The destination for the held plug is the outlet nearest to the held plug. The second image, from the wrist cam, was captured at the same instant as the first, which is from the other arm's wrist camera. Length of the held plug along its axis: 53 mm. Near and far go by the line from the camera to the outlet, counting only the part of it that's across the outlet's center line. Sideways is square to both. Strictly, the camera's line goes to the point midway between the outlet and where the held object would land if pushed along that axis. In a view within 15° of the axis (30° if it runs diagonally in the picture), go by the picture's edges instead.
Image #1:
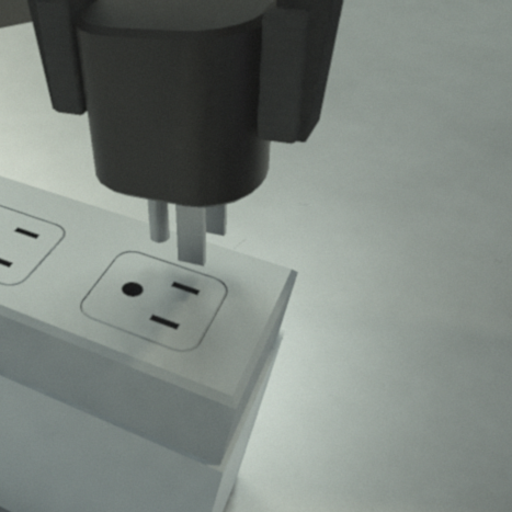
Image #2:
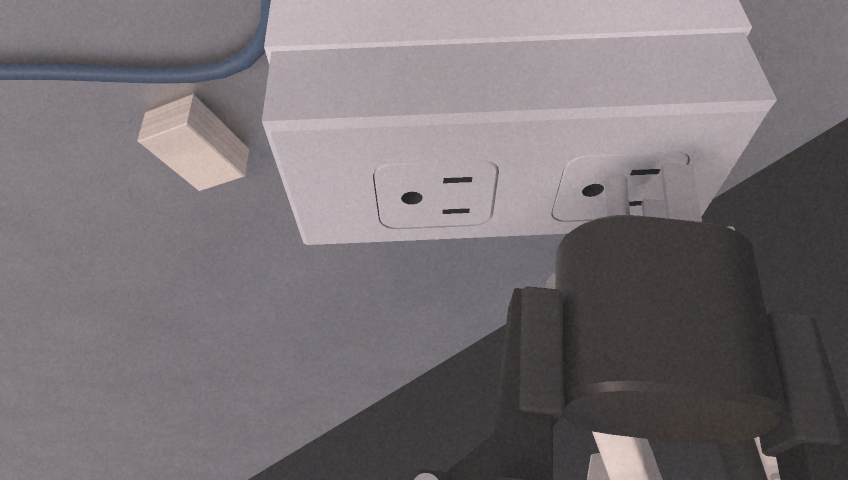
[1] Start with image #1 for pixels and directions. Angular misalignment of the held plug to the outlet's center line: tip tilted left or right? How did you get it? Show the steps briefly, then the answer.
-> Tip at (182, 243)
50 mm back along its center line: (174, 23)
If it were straight, that would be at (213, 28)
The difference has a component of 39.5 px left
At about 5.44 px/mm, that's 39.5 / 5.44 = 7.3 mm
Its tail end leans asin(7.3 / 50) = 8° that way, so its tip points right
Final answer: right

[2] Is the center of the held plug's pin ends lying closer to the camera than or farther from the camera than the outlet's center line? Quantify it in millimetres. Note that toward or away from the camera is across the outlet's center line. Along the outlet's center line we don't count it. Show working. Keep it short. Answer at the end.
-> Image #1: tip at (182, 243), outlet at (155, 297)
Image #2: tip at (642, 181), outlet at (616, 189)
Let g be the gap along the axis, d the offset away from image #1's camera, and s the offset to the right in image #1
s ≈ 4.8 mm
In image #1 it looks 13.5 mm out along the axis: 0.73 g + 0.69 d - 0.02 s = 13.5
In image #2 it looks -0.3 mm out along the axis: 0.83 g - 0.56 d + 0.04 s = -0.3
Solving: g = 7.4 mm, d = 11.9 mm
Final answer: farther, 11.9 mm

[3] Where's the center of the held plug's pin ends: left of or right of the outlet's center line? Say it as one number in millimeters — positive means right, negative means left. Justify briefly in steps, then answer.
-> Tip at (182, 243), outlet at (155, 297)
Gap along the axis ≈ 7.5 mm
Pushed straight in, it lands at (179, 267)
Its miss has a component of 20.1 px right
Scale that way ≈ 4.18 px/mm
Offset = 20.1 / 4.18 = 4.8 mm
Final answer: 4.8

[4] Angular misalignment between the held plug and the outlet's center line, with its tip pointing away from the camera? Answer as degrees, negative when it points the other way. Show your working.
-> If it were straight, the held plug would be seen about 52° from end-on
It's seen about 55° from end-on
Its tail end leans 55 - 52 = 3° farther from the camera, so its tip points closer to the camera
Final answer: -3
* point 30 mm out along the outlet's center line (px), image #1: (167, 189)
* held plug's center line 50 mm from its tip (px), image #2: (664, 403)
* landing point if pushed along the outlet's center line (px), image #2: (634, 155)

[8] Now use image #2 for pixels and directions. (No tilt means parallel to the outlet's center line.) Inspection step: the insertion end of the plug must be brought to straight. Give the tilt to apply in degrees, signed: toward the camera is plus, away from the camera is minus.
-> 4°

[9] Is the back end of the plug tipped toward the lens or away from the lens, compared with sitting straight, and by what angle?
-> Toward the lens, 4°
